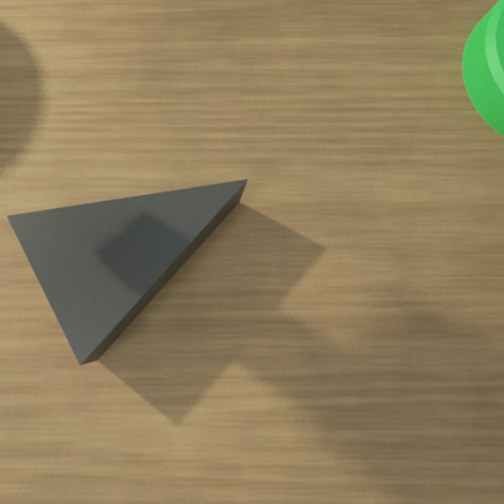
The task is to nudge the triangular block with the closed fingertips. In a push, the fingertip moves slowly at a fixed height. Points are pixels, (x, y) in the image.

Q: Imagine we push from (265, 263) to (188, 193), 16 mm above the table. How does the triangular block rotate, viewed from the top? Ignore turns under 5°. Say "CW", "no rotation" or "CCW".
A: CCW
